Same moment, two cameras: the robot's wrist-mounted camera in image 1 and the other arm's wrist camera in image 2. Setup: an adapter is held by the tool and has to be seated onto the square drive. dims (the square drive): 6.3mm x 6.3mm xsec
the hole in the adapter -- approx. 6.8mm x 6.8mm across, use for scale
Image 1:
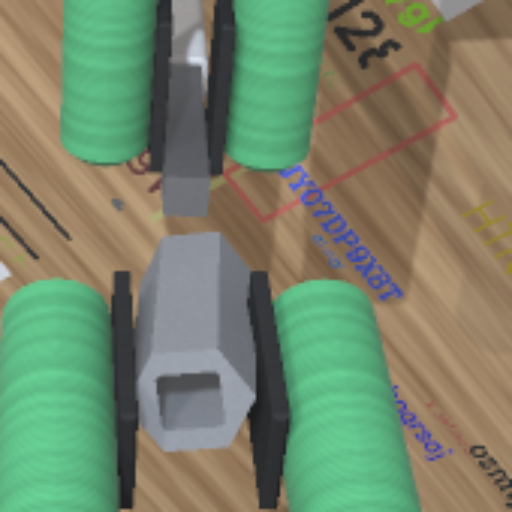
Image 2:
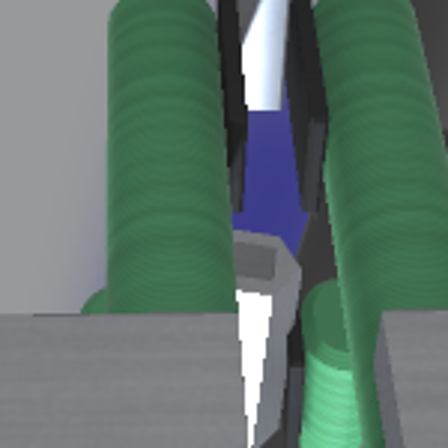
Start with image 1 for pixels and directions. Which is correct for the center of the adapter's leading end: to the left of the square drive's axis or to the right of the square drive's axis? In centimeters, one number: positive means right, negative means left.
0.07
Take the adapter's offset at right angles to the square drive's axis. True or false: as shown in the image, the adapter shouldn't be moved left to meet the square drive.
False
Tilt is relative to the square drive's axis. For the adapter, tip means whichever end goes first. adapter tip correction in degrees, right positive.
-3
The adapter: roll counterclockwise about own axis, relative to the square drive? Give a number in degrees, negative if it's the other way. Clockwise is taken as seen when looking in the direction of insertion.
10
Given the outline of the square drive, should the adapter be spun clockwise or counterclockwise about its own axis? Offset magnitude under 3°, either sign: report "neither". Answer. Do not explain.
Clockwise
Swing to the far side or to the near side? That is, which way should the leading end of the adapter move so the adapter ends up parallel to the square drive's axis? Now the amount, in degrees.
Near side, 9°
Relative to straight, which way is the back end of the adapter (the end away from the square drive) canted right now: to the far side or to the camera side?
Camera side
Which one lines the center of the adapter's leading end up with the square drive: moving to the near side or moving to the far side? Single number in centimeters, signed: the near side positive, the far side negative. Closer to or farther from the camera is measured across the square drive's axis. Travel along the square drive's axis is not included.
-0.46
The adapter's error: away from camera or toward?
Toward the camera.
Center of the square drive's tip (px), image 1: x=186, y=196
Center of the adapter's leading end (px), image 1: x=196, y=277
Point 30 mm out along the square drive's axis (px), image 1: x=193, y=326
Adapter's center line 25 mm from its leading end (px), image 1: x=191, y=379
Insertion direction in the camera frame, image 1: [0.03, -0.58, 0.82]
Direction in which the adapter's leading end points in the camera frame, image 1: [0.09, -0.44, 0.89]
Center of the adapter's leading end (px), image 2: x=250, y=260
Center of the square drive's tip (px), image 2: x=254, y=92
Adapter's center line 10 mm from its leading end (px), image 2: x=242, y=316
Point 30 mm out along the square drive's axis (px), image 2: x=245, y=253
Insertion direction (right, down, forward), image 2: [-0.01, -0.77, -0.63]
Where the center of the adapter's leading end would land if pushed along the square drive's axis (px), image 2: x=259, y=118
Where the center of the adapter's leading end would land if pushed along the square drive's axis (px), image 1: x=189, y=168
